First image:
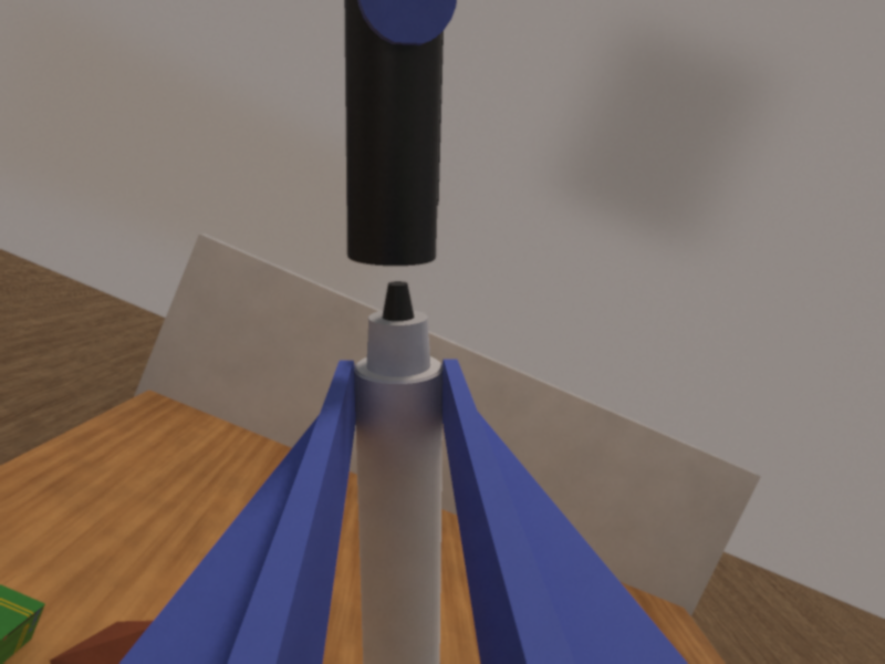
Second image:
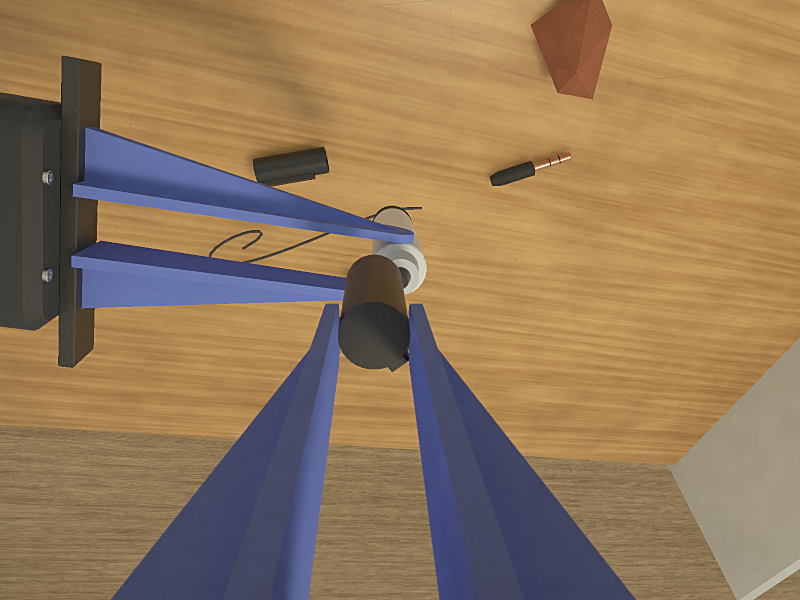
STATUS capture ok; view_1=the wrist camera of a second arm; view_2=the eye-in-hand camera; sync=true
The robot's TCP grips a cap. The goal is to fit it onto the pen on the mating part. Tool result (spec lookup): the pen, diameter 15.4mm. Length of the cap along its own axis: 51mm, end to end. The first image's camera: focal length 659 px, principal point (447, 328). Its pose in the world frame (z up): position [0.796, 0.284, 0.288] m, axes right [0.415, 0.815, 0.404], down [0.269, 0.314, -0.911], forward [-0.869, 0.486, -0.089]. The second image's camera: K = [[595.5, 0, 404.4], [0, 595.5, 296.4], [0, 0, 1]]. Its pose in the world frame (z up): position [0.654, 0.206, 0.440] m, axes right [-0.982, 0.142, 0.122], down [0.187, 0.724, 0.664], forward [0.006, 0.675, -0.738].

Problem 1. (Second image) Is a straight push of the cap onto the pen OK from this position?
No. Shift the cap 0.0095 m to the right and 0.0036 m further from the camera. Then slide it straight on.
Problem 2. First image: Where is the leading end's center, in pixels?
(391, 257)
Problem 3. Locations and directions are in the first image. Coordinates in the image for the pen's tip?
(397, 283)
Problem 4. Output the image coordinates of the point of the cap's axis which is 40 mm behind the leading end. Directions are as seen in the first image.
(393, 57)
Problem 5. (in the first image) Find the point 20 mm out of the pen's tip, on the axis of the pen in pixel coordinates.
(397, 196)
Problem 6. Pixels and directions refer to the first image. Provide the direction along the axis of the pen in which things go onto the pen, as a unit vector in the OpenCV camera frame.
[-0.01, 0.96, 0.29]
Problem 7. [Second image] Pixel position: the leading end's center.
(374, 281)
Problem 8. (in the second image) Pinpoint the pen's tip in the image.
(401, 283)
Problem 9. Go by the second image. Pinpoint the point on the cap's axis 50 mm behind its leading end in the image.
(374, 334)
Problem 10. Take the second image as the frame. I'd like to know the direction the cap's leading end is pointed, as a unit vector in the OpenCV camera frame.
[-0.05, -0.31, 0.95]
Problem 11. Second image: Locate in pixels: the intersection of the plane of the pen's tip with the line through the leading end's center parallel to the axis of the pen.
(374, 275)
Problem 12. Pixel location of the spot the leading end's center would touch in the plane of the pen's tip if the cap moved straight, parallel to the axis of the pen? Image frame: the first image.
(392, 293)
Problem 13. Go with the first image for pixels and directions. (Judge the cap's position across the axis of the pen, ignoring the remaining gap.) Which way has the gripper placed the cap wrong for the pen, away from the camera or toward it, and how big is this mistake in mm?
Toward the camera, 10.0 mm.
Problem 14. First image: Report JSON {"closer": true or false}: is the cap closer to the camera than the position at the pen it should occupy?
{"closer": true}
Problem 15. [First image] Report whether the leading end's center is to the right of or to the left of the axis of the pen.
Left
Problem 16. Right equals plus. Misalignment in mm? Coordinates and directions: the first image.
-1.3 mm
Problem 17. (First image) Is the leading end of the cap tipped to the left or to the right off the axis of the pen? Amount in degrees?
Left, 1°
